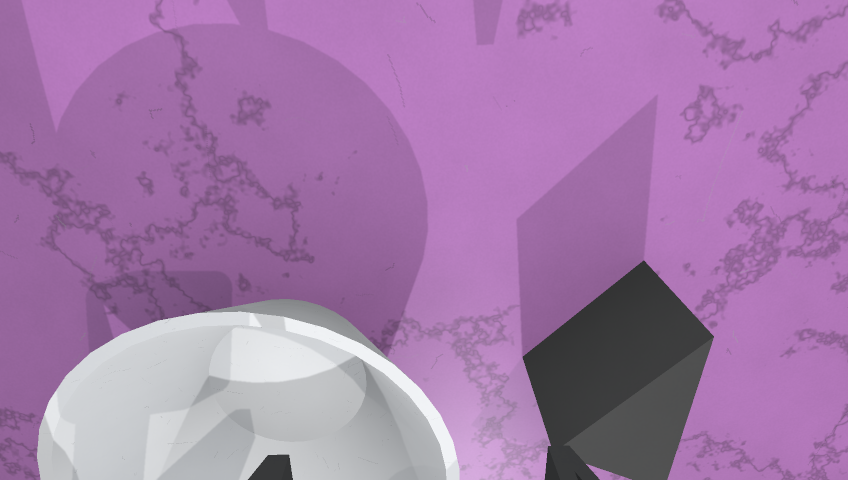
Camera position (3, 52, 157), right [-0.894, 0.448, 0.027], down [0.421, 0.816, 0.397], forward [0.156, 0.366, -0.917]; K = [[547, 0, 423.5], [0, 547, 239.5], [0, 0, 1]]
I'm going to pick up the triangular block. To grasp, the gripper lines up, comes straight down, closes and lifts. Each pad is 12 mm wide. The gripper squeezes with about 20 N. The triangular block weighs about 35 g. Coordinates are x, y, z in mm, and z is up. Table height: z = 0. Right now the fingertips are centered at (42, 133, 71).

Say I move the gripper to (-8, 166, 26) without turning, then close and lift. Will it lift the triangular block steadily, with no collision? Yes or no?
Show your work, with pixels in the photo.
Open fingertips: (533, 368) and (713, 363)
Their height above the table: 26 mm
Way in: clear.
The fingers overlap it by 17 mm from their tips.
Width at the pads: 26 mm
Once gripped, the pads press on it about 20° from head-on.
Weight: about 35 g
Center of mass: (613, 378), 8 mm horizontally from the middle of where it's gripped
The pads can hold that.
Answer: Yes

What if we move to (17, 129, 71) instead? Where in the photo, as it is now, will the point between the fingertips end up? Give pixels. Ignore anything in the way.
(525, 413)

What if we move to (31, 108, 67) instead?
(415, 350)
